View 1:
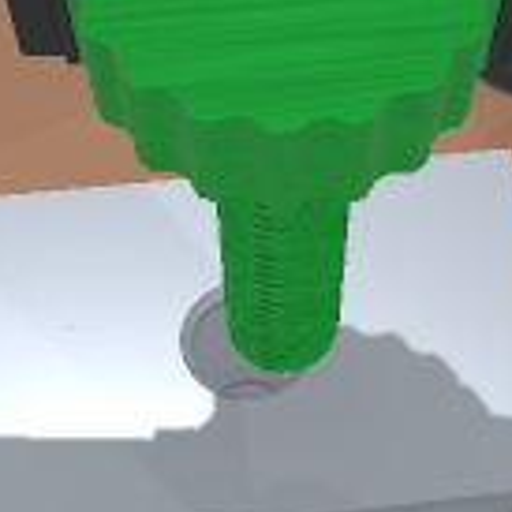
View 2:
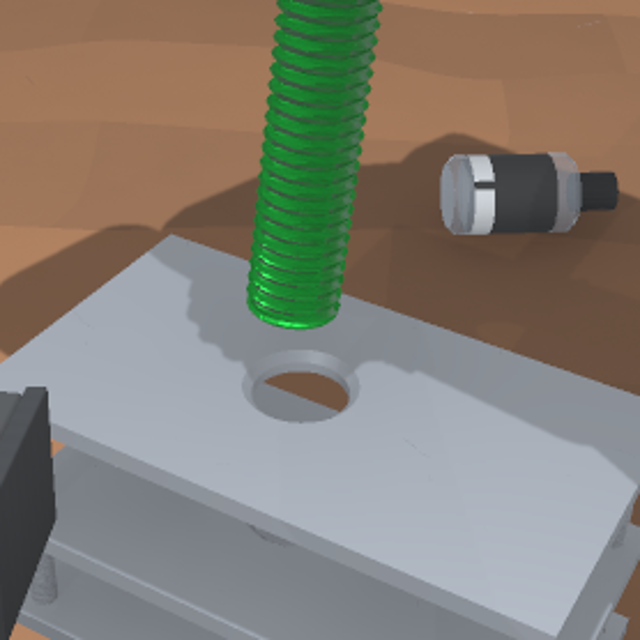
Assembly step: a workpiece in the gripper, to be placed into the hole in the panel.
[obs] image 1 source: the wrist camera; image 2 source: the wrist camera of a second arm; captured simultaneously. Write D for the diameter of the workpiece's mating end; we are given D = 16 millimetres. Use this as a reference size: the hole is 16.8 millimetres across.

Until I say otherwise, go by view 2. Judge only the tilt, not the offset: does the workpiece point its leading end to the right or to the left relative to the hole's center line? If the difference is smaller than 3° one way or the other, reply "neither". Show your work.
Leading end at (292, 307)
50 mm back along its center line: (328, 18)
If it were straight, that would be at (298, 27)
The difference has a component of 29.3 px to the right
At about 6.77 px/mm, that's 29.3 / 6.77 = 4.3 mm
Its tail end leans asin(4.3 / 50) = 5° that way, so its leading end points to the left
Answer: Left
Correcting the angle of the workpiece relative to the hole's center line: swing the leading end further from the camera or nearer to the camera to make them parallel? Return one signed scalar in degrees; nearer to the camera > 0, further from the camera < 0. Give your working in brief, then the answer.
If it were straight, the workpiece would be seen about 55° from end-on
It's seen about 61° from end-on
Its tail end leans 61 - 55 = 6° further from the camera, so its leading end points nearer to the camera
Answer: -6
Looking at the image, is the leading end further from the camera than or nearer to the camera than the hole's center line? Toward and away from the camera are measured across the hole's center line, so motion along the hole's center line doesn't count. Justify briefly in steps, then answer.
View 2: leading end at (292, 307), hole at (301, 384)
View 1: leading end at (283, 320), hole at (247, 338)
Let g be the gap along the axis, d the offset away from view 2's camera, and s the offset to the right in view 2
s ≈ -1.9 mm
In view 2 it looks 12.9 mm out along the axis: 0.78 g + 0.62 d = 12.9
In view 1 it looks 2.3 mm out along the axis: 0.48 g - 0.72 d - 0.51 s = 2.3
Solving: g = 11.8 mm, d = 6.0 mm
Answer: Further
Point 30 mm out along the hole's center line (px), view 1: (246, 226)
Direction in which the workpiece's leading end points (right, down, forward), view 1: [-0.02, 0.51, 0.86]
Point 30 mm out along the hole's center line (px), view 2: (305, 233)
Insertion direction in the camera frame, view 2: [-0.05, 0.82, 0.56]
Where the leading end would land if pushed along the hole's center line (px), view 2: (290, 363)
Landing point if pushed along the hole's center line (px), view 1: (282, 360)
